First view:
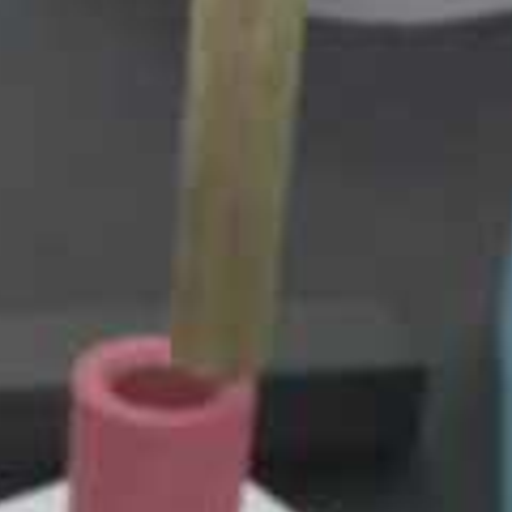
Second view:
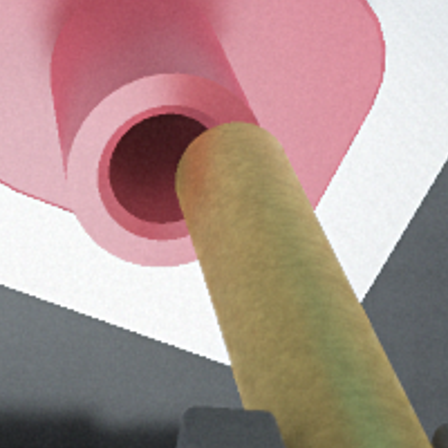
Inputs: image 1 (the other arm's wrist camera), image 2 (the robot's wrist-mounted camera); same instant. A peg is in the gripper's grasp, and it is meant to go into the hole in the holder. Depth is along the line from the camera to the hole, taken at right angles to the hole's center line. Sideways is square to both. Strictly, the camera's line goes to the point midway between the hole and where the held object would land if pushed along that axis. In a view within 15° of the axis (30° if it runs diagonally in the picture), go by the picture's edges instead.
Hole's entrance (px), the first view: (163, 379)
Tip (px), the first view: (216, 368)
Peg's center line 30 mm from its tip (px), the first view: (242, 74)
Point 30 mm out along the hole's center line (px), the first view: (185, 90)
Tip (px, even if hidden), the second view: (229, 170)
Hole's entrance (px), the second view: (167, 174)
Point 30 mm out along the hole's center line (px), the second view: (219, 341)
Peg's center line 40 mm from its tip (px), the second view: (328, 418)
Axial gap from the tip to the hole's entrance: 2.4 mm
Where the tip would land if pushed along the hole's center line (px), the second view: (225, 160)
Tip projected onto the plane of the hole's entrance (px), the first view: (214, 389)
